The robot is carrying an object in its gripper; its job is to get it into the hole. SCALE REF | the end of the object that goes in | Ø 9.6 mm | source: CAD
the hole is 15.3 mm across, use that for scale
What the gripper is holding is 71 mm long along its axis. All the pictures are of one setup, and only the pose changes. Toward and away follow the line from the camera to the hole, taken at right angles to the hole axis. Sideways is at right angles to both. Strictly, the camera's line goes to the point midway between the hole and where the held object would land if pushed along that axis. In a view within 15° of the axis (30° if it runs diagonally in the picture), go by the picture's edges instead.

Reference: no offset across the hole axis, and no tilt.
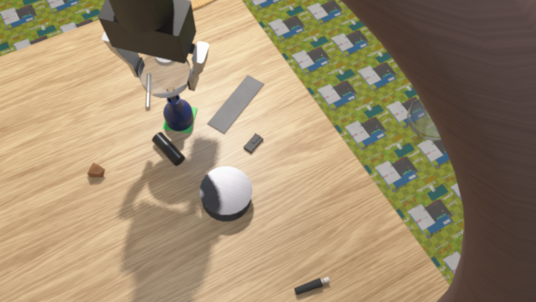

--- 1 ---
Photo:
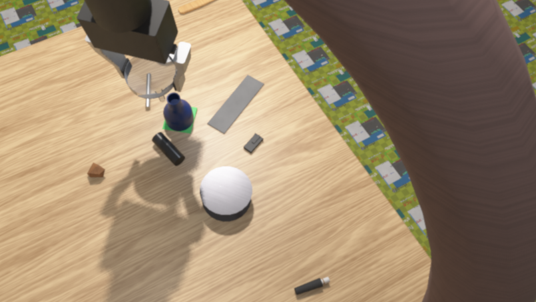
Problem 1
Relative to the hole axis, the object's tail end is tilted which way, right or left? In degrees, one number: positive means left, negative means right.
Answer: 2
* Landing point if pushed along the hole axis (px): (162, 99)
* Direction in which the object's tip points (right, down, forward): [0.03, 0.38, 0.93]

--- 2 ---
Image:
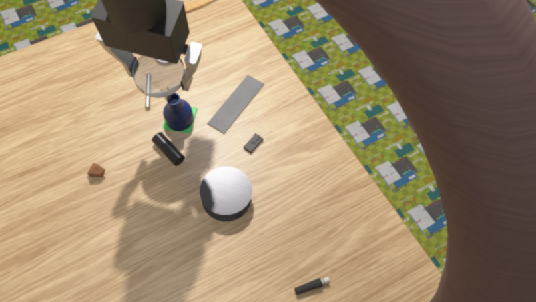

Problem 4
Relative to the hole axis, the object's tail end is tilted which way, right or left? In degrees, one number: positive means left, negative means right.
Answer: 0

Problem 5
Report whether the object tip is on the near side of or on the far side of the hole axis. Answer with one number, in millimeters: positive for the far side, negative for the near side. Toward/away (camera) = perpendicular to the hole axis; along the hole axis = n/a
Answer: 2.8
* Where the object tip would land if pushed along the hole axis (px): (167, 98)
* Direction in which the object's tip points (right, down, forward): [-0.01, 0.36, 0.93]

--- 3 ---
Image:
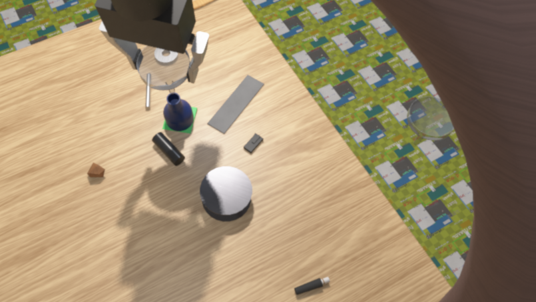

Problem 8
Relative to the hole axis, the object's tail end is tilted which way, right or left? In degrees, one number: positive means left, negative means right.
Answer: 0

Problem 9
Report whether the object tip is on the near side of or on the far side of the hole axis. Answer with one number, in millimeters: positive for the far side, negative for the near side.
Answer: 2.0
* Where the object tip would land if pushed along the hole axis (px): (174, 96)
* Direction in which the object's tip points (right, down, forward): [-0.01, 0.36, 0.93]

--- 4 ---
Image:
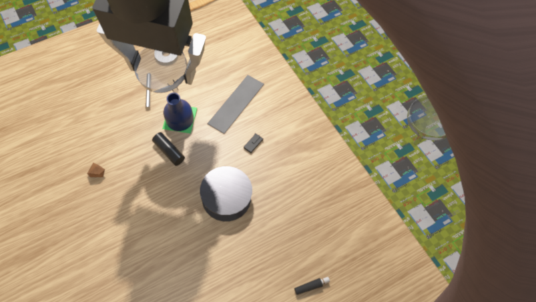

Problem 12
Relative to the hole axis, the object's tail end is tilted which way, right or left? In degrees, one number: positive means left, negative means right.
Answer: 7

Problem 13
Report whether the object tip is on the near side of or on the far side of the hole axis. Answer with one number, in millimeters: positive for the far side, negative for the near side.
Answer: 3.7
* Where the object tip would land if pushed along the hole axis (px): (177, 94)
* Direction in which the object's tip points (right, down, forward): [0.10, 0.31, 0.94]

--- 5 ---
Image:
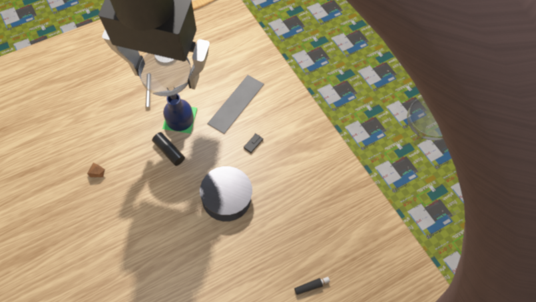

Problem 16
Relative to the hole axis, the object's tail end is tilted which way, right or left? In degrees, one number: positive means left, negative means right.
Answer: 0

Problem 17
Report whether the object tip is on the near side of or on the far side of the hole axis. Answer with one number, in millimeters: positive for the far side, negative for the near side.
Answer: 1.4
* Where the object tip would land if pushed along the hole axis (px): (173, 97)
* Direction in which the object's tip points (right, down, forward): [-0.01, 0.36, 0.93]

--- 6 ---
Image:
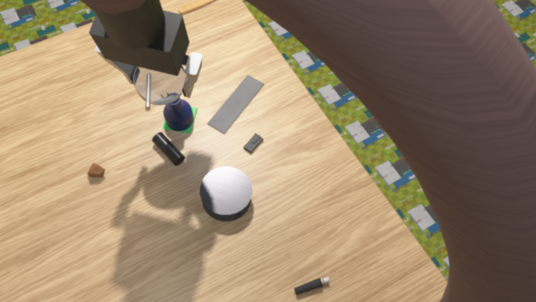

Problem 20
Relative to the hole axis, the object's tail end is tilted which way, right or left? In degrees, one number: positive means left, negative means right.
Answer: -1

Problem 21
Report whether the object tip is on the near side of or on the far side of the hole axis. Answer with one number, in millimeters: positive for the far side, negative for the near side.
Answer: -3.3
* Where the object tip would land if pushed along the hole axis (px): (167, 102)
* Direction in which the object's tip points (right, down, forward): [-0.04, 0.33, 0.94]

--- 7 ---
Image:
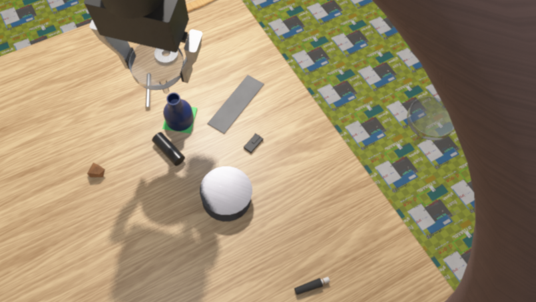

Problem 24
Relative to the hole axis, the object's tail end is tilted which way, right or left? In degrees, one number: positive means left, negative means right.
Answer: 0

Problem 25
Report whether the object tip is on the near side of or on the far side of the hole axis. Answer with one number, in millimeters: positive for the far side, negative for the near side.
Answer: -2.6
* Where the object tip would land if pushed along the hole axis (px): (169, 101)
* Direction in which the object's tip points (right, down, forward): [-0.01, 0.36, 0.93]
